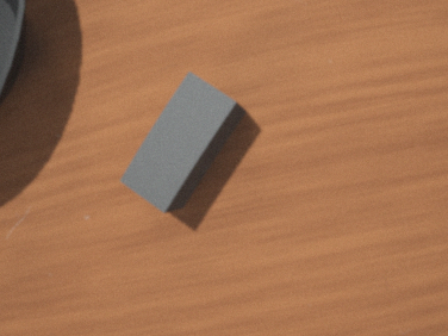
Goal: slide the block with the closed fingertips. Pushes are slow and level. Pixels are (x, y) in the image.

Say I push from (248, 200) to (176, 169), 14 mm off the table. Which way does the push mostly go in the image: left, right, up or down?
left

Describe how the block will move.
It slides, and turns clockwise by about 35° (seen from above).
